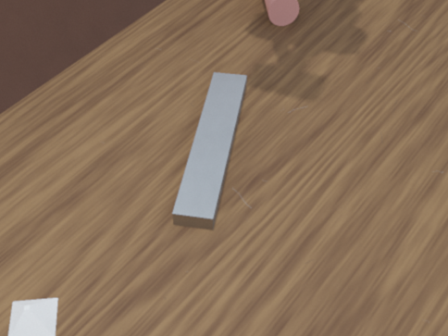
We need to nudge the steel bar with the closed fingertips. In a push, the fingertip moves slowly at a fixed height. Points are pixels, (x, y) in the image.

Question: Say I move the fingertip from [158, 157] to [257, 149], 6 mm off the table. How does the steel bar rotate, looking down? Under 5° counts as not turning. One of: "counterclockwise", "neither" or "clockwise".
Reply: counterclockwise
